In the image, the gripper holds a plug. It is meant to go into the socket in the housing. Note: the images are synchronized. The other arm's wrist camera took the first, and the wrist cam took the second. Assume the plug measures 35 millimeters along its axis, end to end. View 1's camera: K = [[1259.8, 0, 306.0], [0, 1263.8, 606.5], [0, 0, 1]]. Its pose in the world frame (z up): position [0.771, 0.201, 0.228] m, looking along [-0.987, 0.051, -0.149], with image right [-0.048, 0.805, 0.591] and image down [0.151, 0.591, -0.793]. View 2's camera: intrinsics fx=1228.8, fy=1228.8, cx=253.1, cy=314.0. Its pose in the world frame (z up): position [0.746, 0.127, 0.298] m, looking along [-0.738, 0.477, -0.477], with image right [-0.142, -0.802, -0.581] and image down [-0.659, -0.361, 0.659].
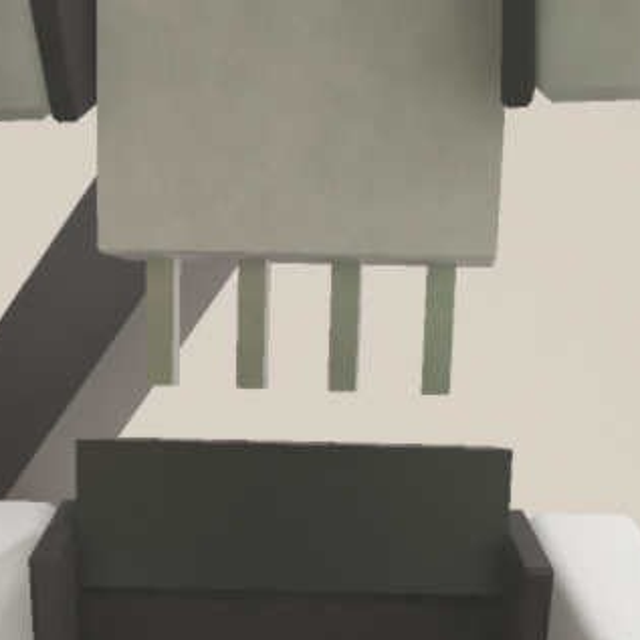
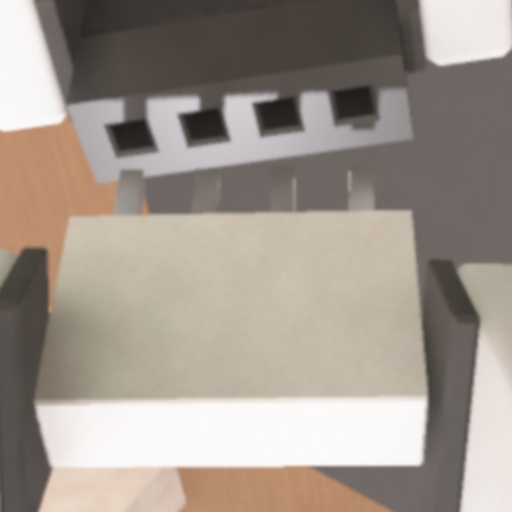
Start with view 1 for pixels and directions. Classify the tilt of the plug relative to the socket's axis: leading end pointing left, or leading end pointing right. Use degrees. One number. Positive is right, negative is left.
0

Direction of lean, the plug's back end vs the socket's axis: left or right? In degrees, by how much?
0°

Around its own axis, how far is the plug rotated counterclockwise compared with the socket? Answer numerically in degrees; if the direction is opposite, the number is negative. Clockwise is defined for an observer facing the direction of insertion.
-8

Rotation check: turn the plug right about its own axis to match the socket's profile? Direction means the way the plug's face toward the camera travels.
Yes

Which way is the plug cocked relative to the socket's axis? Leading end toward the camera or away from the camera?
Away

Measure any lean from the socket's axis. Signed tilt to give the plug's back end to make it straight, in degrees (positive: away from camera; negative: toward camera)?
+3°

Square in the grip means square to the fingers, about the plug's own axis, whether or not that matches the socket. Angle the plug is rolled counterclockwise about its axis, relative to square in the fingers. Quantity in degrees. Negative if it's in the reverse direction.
5

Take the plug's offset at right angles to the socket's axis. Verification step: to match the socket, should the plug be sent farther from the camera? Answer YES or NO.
NO

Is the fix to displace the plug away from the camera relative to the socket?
No
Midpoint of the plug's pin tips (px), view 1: (297,389)
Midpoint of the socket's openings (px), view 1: (294,442)
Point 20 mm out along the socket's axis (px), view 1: (299,196)
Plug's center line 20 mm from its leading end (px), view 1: (303,147)
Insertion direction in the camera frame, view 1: [-0.02, 0.99, 0.15]
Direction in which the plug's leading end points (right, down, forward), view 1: [-0.03, 0.98, 0.20]
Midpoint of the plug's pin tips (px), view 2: (246,176)
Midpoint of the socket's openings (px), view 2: (241,122)
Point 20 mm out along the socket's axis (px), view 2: (236,258)
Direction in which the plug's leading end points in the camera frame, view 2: [0.03, -0.72, 0.70]
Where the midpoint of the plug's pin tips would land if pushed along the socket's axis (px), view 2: (246,148)
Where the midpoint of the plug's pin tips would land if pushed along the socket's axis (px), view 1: (296,441)

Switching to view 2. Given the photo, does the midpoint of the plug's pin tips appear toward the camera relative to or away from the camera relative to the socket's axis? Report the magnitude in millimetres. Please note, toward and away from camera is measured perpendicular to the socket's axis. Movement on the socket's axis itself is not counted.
Away, 4 mm

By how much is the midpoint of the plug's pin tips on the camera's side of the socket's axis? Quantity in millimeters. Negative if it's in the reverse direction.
-4

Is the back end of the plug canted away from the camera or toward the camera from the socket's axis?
Toward

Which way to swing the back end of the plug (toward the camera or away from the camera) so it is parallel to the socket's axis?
Away
